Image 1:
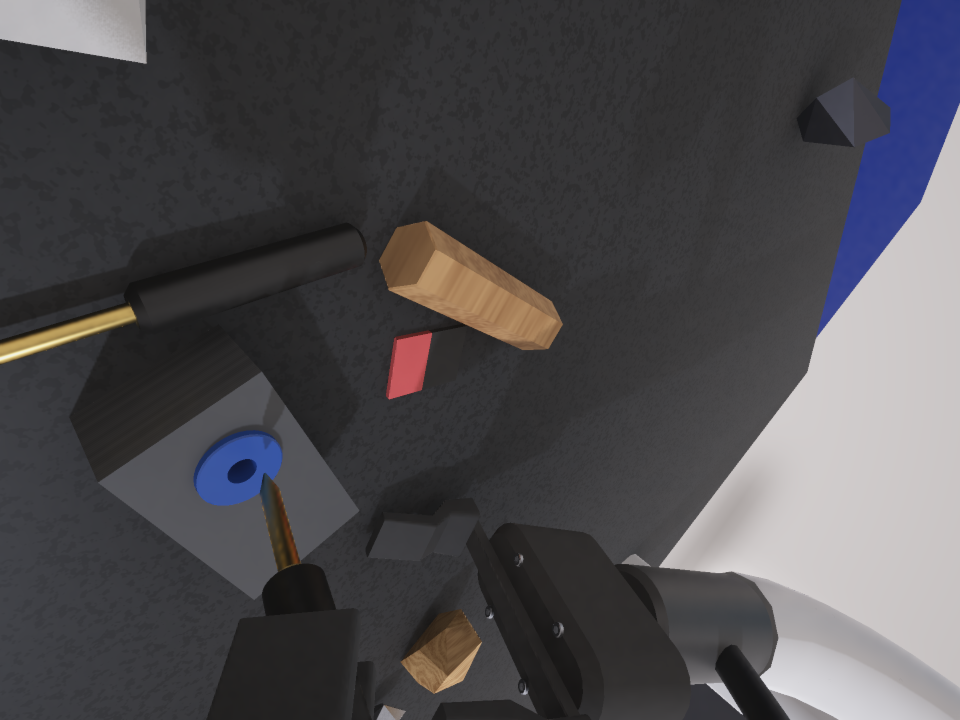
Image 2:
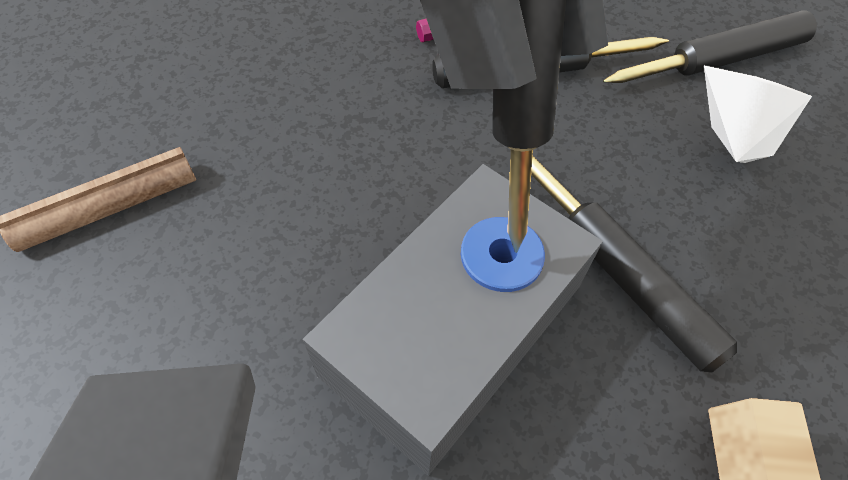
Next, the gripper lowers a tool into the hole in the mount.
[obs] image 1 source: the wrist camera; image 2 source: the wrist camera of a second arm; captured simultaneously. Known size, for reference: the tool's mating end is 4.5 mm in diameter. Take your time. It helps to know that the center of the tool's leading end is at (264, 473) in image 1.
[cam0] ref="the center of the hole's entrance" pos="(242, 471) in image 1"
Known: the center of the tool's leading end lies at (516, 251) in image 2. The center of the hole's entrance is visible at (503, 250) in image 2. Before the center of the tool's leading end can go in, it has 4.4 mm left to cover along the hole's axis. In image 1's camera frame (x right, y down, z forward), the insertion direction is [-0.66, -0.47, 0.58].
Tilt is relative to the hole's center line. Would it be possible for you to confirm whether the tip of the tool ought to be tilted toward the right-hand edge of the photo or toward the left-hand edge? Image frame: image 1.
It ought to be tilted toward the left-hand edge.
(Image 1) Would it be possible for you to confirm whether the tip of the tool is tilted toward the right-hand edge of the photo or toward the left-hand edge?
It is tilted toward the right-hand edge.
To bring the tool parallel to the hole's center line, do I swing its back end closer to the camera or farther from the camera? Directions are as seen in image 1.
farther
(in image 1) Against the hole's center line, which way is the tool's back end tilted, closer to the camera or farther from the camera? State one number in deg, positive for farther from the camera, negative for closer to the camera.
-7
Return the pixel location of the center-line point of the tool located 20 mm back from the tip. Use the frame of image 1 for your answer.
(280, 534)
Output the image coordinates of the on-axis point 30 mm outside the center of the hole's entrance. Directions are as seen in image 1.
(301, 554)
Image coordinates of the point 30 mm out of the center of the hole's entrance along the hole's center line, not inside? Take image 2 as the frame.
(522, 175)
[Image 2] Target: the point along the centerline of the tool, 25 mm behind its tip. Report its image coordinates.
(520, 167)
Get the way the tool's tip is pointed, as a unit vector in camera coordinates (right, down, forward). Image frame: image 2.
[0.07, 0.72, 0.69]
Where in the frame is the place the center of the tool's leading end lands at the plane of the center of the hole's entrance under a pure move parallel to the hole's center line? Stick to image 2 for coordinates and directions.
(513, 261)
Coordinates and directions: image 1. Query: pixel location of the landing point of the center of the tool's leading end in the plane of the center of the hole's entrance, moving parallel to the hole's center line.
(256, 463)
